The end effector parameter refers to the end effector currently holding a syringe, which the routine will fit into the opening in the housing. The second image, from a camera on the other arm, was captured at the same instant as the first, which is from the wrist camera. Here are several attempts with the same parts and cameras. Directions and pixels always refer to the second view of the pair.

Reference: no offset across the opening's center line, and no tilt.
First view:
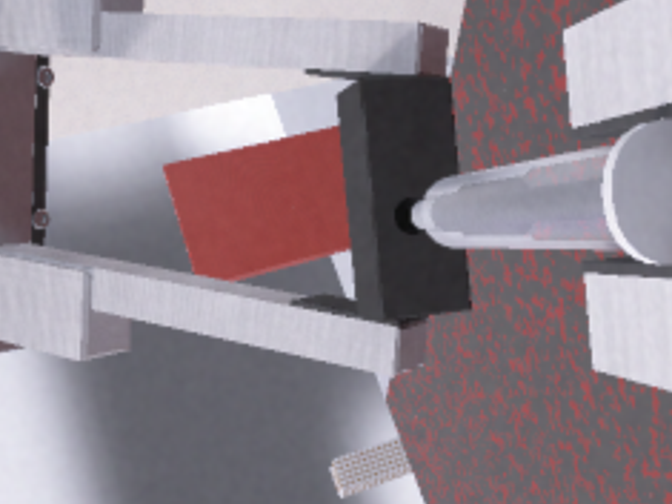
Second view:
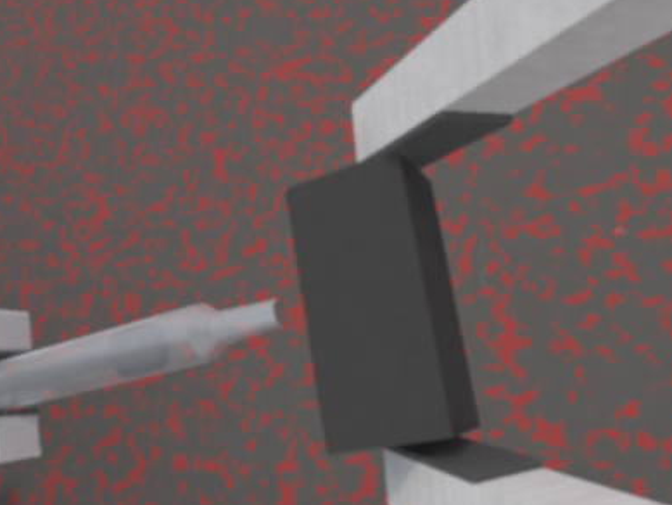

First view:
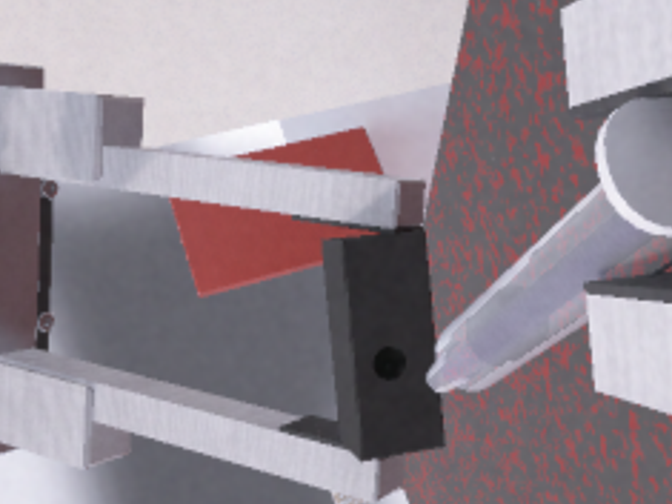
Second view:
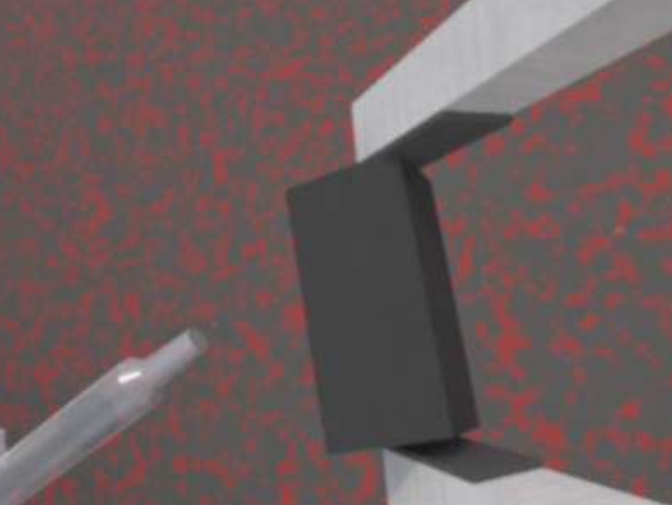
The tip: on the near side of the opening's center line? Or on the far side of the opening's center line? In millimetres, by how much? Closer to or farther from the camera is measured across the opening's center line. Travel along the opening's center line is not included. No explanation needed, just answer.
1 mm to the far side
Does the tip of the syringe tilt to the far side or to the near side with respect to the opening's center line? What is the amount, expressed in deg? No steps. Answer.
3° to the far side
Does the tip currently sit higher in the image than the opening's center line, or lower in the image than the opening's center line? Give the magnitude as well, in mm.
1 mm lower
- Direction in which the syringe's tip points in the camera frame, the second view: [0.77, -0.53, -0.35]
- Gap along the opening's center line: 26 mm

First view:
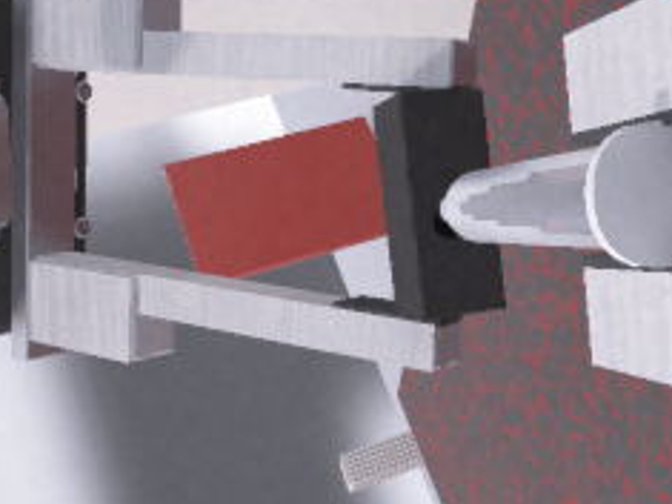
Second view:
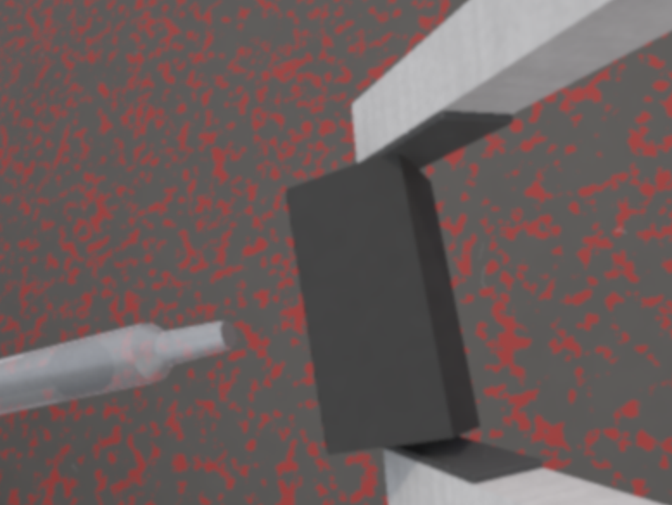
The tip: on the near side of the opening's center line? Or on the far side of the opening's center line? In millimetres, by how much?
4 mm to the near side
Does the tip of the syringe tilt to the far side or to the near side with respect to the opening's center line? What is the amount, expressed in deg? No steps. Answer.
4° to the far side
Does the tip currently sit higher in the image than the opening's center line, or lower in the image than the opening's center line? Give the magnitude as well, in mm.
1 mm lower
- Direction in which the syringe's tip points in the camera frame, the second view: [0.92, -0.20, -0.35]
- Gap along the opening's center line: 15 mm

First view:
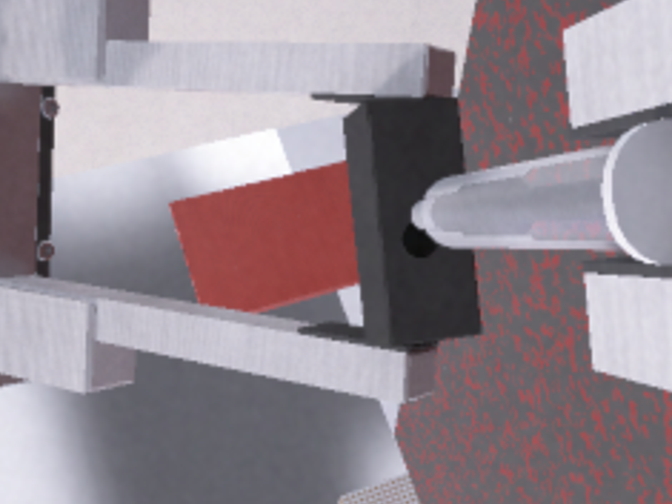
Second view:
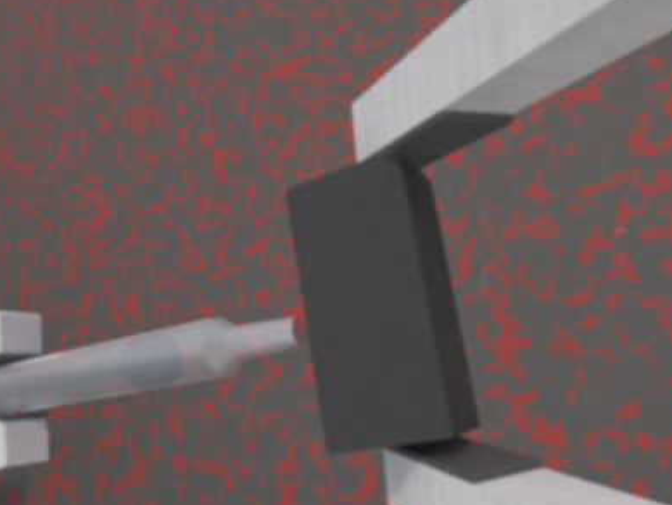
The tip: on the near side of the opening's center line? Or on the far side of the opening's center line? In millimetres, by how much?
1 mm to the near side
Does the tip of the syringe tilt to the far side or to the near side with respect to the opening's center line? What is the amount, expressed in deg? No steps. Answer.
1° to the near side
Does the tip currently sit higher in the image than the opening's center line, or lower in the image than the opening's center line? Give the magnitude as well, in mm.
4 mm lower
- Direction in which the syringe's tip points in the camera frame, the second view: [0.89, -0.18, -0.42]
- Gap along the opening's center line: 5 mm
